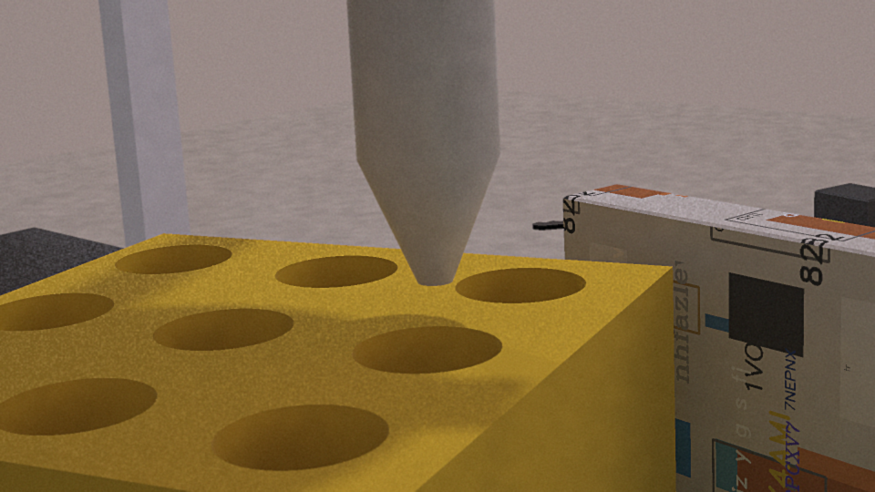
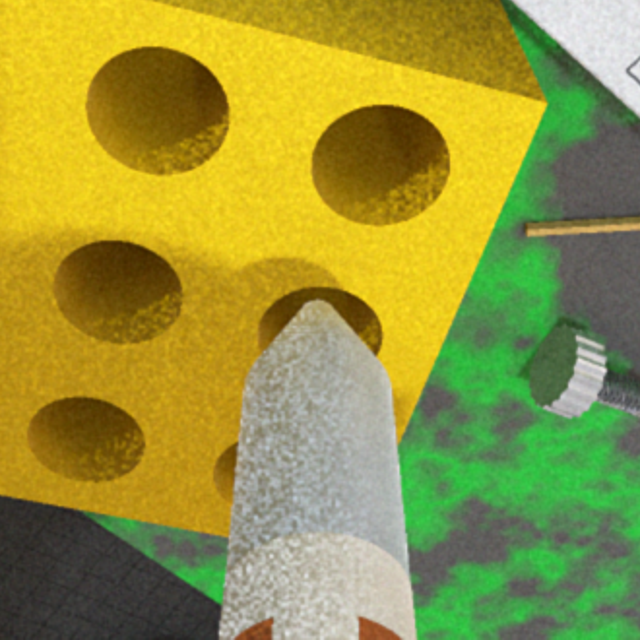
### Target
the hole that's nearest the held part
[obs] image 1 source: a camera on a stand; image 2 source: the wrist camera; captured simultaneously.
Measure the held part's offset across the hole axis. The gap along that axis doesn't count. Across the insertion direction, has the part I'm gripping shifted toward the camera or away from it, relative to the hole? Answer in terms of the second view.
It has shifted toward the camera.
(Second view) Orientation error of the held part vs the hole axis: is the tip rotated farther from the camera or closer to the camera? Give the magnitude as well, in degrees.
farther, 1.3 degrees
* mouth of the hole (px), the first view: (427, 348)
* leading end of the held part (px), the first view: (435, 281)
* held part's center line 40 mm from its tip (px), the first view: (423, 61)
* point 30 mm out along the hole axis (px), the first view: (417, 180)
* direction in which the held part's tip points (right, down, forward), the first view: [0.05, 0.97, 0.22]
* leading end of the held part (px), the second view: (317, 313)
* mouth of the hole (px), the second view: (319, 337)
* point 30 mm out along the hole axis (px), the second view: (320, 443)
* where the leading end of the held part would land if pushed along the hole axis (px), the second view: (317, 287)
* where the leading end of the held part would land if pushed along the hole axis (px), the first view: (437, 326)
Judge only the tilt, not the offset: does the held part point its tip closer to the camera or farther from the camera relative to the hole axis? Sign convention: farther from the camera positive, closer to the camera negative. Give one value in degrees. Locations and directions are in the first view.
-1.2
